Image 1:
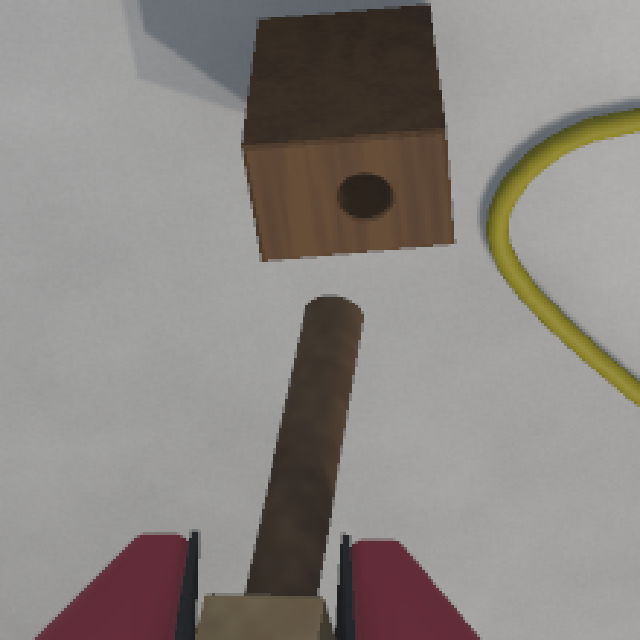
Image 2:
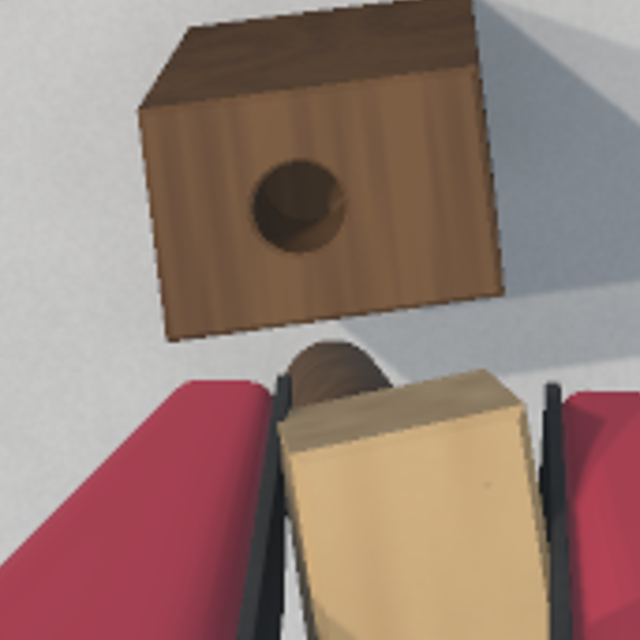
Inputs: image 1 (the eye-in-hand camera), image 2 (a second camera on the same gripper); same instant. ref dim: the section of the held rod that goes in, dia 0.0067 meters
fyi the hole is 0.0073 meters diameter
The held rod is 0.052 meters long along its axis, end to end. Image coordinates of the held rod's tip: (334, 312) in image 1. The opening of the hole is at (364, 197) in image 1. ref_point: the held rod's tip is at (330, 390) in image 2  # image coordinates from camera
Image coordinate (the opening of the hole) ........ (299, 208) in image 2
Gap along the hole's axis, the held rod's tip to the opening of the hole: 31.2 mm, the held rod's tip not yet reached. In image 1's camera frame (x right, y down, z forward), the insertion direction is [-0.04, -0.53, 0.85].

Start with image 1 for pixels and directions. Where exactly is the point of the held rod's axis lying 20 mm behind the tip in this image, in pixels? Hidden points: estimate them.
(307, 457)
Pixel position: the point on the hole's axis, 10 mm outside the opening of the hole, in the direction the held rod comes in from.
(365, 239)
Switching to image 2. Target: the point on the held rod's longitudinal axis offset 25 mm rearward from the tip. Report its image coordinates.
(368, 452)
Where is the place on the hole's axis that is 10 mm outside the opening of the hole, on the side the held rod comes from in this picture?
(291, 241)
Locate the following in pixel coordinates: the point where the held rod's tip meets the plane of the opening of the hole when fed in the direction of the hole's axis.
(348, 265)
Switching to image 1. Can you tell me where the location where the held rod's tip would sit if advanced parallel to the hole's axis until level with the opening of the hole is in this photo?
(336, 168)
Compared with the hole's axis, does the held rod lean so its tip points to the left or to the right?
Right
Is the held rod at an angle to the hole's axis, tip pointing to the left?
No
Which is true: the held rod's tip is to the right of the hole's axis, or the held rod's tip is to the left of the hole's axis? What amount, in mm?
3.8 mm left
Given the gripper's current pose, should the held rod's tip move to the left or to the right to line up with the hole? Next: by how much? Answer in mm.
3.8 mm right
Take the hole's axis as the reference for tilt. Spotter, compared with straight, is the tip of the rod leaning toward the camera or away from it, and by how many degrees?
Toward the camera, 10°
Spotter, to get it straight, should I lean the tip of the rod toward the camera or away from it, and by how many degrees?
Away from the camera, 10°
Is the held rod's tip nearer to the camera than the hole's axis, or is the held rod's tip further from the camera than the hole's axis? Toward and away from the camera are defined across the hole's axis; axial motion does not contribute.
Nearer
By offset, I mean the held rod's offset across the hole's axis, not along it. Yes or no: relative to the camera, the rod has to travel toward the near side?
No
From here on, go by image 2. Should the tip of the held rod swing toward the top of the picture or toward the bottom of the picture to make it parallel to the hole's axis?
Up
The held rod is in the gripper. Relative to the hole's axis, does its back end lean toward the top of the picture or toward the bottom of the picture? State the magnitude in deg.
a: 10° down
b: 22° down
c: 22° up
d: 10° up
d
